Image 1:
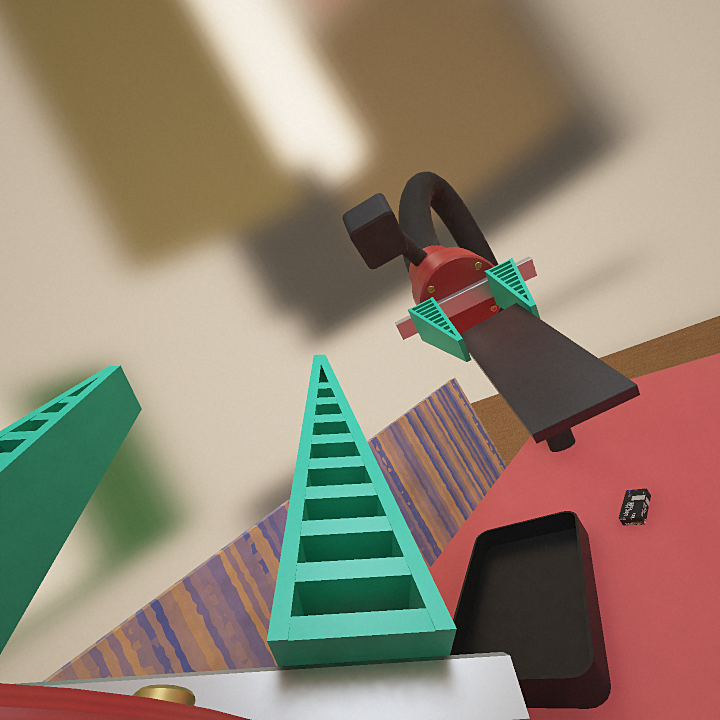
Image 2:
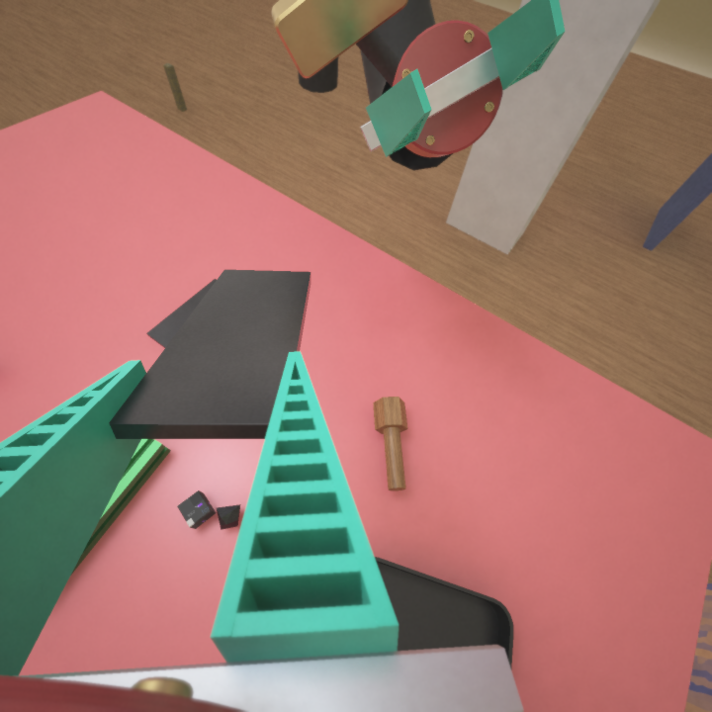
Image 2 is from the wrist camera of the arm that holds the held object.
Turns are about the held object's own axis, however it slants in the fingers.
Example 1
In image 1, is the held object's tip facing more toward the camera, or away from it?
toward

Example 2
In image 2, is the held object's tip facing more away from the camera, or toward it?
away

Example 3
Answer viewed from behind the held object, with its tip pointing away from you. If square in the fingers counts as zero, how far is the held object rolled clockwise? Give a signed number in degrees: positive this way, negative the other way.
5

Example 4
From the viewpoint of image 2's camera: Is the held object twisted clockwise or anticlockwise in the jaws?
clockwise
